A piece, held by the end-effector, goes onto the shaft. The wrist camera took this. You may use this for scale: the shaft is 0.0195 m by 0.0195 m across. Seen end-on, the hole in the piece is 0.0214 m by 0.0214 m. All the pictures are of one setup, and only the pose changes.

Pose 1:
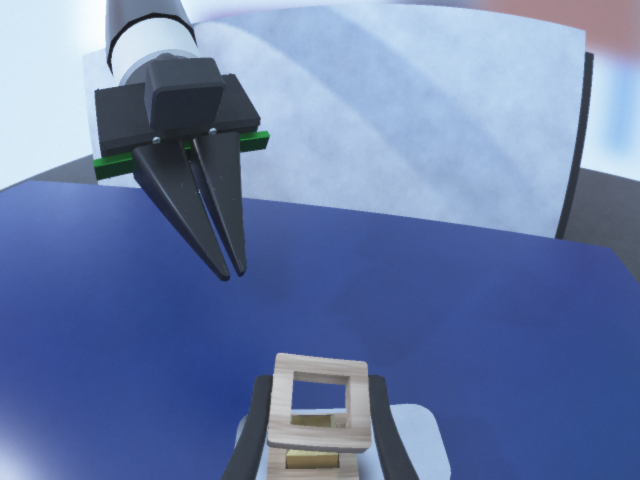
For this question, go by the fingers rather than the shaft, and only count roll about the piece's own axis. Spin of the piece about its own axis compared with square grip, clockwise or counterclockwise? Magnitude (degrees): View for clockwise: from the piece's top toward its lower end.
1° clockwise
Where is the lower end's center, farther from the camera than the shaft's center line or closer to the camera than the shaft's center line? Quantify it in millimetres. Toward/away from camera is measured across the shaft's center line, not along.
5 mm farther
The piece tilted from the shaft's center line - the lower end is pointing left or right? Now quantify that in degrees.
10° left
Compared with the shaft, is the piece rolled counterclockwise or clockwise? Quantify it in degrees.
2° clockwise
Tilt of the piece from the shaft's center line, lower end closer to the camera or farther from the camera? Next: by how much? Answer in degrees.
15° farther

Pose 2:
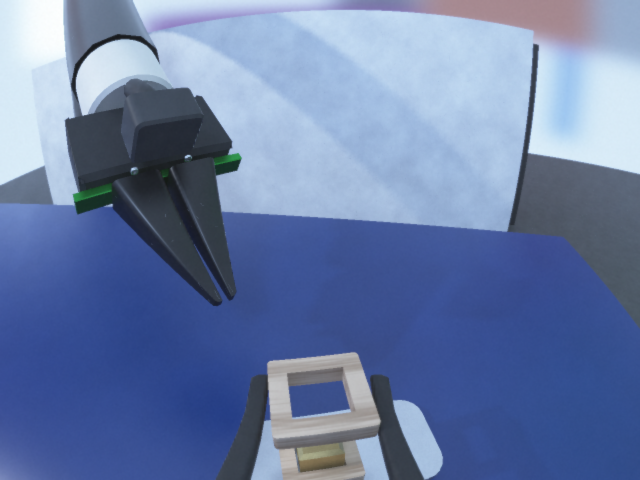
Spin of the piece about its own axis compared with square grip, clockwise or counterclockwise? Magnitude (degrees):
9° counterclockwise
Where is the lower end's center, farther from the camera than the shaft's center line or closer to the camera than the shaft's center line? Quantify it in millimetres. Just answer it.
3 mm closer
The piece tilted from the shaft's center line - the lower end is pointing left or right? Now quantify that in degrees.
0°
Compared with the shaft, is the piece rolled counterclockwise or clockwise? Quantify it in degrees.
2° clockwise
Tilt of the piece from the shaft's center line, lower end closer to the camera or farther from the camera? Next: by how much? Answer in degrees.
0°
